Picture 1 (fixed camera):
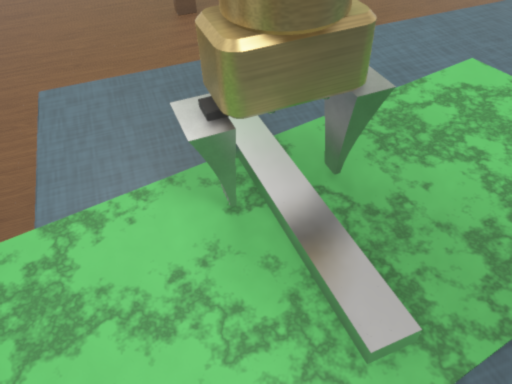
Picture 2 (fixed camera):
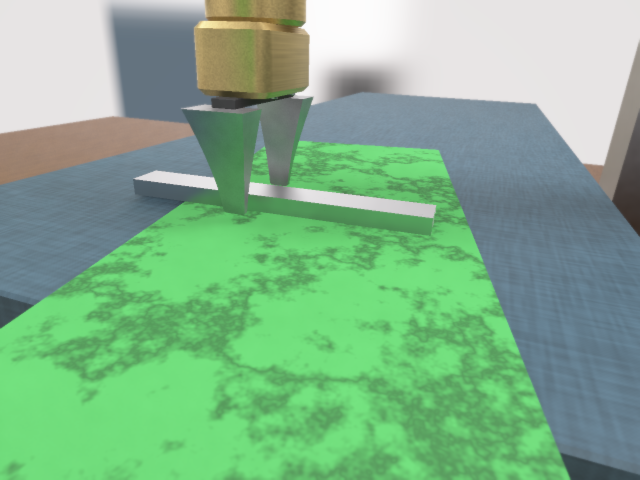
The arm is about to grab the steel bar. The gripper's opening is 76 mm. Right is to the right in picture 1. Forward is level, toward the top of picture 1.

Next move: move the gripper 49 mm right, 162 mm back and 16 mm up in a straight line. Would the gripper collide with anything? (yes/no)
no
